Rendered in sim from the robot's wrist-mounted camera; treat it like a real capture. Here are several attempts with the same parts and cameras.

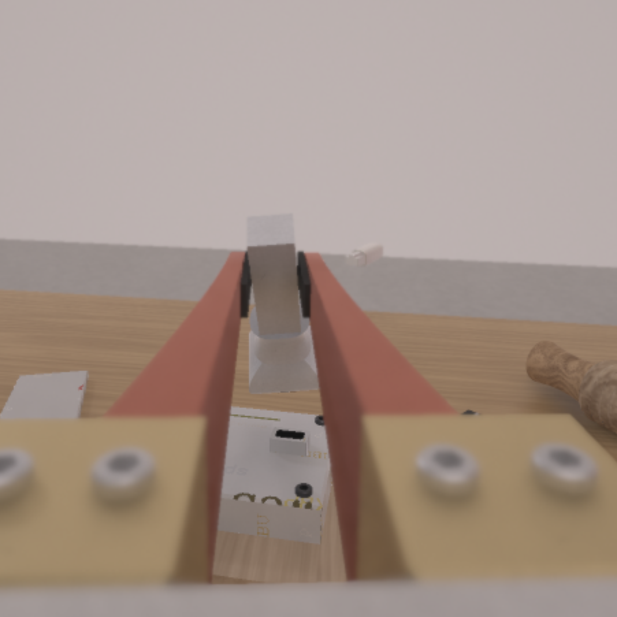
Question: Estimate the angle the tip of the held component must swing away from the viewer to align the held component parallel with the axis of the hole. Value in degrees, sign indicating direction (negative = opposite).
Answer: -32.4
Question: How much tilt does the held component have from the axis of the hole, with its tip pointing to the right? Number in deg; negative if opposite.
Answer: 3.9
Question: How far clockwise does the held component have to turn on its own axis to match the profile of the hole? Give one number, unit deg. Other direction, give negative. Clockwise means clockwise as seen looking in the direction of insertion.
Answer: 12.1
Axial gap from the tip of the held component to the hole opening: 0.0154 m

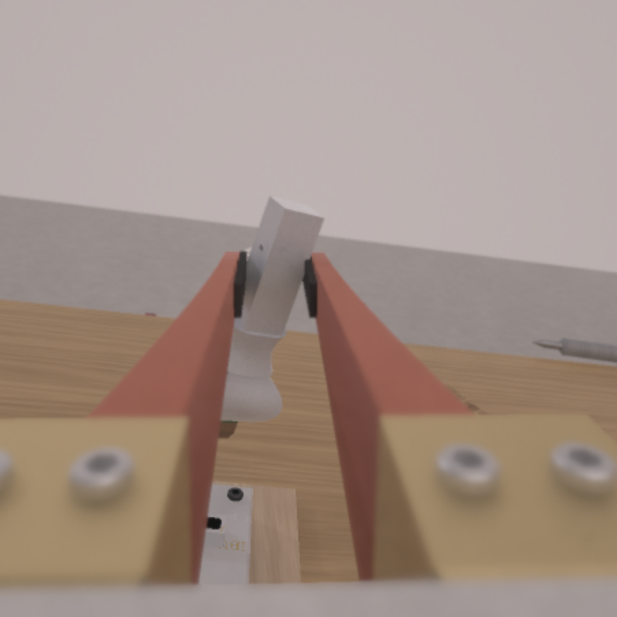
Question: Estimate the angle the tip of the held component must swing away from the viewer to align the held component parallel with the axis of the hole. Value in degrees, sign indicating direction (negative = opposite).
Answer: -1.3
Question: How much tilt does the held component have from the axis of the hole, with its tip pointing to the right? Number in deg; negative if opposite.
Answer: -10.6
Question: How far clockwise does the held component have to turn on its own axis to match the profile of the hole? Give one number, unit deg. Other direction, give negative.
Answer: 22.2
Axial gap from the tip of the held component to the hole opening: 0.0280 m

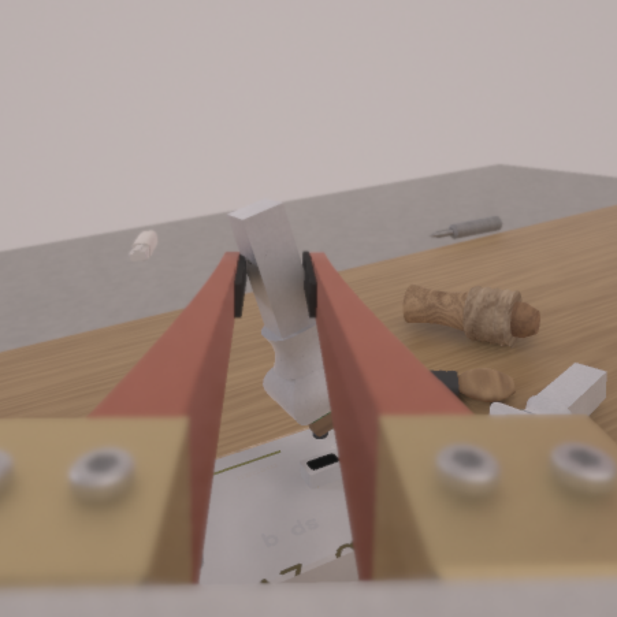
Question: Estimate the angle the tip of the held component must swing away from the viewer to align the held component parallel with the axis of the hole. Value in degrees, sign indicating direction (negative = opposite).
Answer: -3.9
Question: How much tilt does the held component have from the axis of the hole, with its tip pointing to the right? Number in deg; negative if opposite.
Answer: 11.6
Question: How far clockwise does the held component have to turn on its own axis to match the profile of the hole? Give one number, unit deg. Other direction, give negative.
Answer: 3.4
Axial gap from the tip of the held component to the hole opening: 0.0117 m
